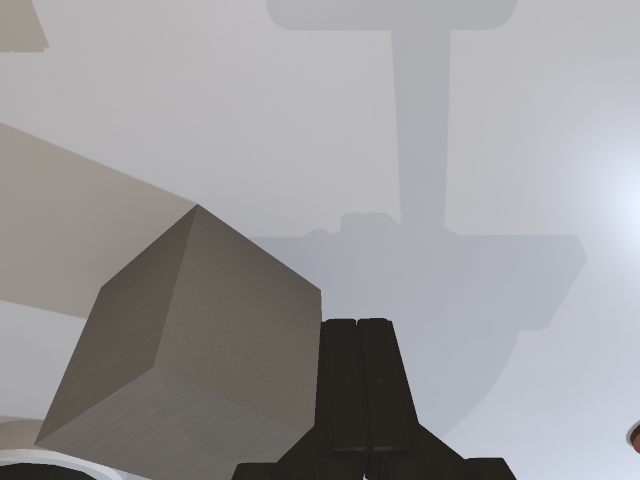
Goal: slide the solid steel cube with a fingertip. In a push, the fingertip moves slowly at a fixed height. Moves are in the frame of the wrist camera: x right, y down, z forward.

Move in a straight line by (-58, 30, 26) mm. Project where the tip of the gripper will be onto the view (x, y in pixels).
(163, 414)

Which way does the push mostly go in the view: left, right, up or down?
left

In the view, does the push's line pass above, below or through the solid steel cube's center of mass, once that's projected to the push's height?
Above it

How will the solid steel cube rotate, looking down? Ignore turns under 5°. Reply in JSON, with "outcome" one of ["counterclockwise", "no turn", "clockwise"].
{"outcome": "counterclockwise"}

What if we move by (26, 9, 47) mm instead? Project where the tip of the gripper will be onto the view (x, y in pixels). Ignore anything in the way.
(416, 335)

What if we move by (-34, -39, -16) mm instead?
(205, 175)

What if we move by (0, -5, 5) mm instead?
(353, 315)

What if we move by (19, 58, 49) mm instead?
(396, 468)
